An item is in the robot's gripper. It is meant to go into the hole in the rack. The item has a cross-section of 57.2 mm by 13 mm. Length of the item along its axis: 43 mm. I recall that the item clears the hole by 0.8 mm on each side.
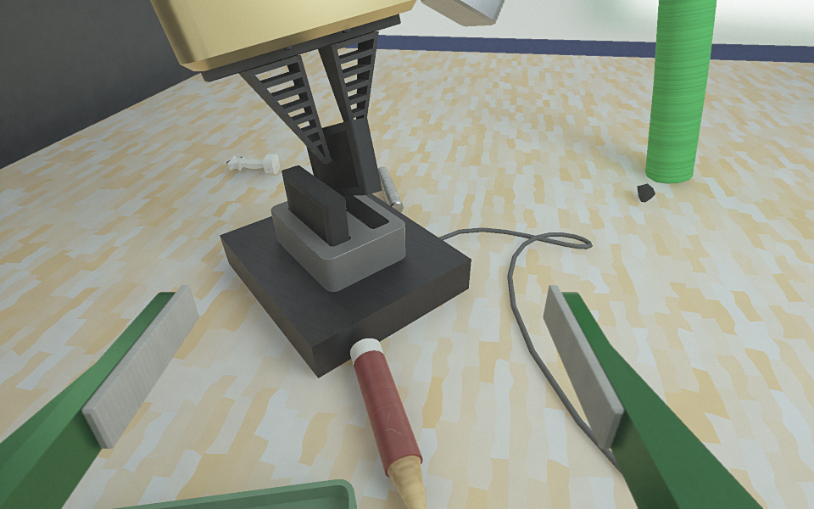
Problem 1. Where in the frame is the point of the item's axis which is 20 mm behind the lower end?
(341, 163)

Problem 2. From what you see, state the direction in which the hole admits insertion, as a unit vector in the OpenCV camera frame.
[0.01, 0.80, 0.60]

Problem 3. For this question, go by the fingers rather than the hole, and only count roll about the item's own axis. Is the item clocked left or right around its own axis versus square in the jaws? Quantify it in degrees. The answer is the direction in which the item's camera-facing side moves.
15 degrees right

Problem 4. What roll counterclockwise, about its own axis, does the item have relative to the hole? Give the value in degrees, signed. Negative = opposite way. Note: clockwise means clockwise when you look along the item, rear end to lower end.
+6

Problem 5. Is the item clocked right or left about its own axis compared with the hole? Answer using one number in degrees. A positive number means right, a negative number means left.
+6

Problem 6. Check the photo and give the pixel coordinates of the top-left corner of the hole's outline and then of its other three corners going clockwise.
(324, 194), (341, 187), (391, 221), (372, 230)

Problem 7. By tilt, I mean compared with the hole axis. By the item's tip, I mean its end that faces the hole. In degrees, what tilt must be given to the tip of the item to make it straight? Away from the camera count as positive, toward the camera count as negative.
+23°

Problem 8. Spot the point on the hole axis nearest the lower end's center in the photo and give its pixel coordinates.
(354, 191)

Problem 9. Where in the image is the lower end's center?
(348, 193)

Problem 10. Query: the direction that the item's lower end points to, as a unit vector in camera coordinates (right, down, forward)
[0.19, 0.94, 0.27]

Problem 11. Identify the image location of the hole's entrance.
(356, 207)

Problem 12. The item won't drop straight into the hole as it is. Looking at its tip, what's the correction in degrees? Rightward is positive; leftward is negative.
-7°

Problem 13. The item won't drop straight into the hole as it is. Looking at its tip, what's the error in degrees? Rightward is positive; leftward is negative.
+7°

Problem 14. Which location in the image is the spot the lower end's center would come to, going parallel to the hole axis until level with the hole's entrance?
(350, 209)

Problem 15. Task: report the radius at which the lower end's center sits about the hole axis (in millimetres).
4
